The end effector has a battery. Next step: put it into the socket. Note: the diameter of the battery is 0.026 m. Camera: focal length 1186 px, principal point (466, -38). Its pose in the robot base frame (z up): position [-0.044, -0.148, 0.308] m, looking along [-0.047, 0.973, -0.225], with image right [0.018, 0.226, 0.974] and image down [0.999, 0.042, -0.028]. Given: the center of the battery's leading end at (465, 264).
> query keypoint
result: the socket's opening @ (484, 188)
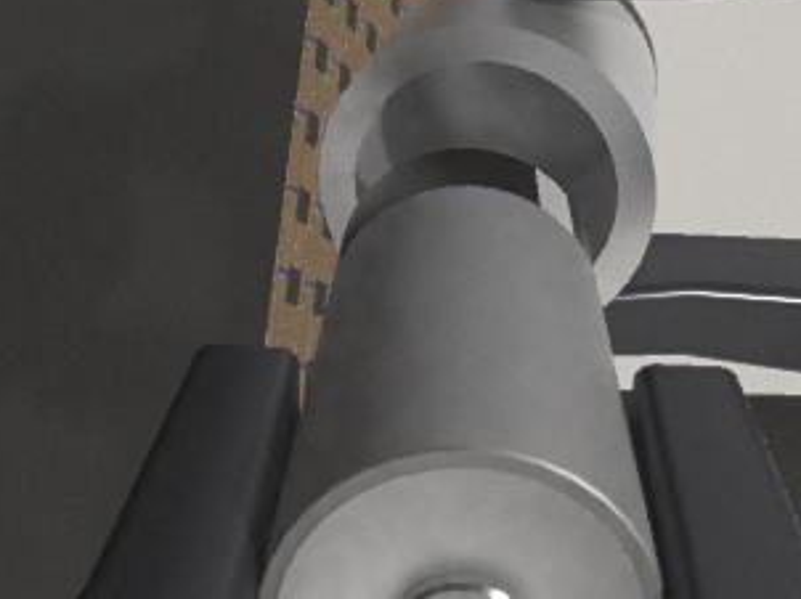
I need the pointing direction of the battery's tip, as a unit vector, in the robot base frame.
[-0.26, 0.94, -0.21]
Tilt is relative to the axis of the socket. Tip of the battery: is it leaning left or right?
Left.
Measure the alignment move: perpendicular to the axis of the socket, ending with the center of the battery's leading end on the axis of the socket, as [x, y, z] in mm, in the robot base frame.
[-5.8, -1.4, 1.6]
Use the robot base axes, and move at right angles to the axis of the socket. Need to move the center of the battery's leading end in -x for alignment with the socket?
yes
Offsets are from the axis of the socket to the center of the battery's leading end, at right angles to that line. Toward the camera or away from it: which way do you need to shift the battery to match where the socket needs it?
Toward
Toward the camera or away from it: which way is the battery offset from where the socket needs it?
Away
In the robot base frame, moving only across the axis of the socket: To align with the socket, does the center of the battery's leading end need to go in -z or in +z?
+z
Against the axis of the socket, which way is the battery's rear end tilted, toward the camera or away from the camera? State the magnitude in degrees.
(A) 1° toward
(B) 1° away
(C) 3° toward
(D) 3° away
C
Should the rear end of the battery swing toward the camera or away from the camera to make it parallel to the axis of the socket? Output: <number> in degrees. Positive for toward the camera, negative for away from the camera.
-3
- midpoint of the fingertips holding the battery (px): (462, 440)
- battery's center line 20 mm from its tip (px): (463, 370)
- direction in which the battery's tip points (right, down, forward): [0.00, -0.21, 0.98]
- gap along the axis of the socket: 6 mm
